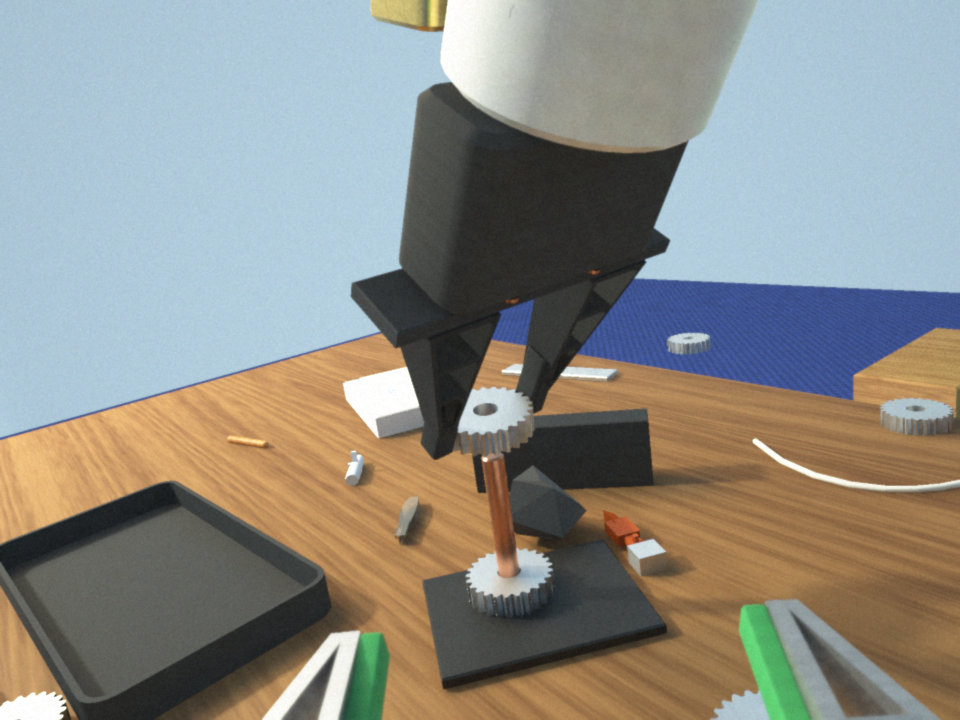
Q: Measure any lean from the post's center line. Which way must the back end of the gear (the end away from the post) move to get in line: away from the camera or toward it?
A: Away from the camera
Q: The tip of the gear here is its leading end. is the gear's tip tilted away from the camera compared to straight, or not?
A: yes
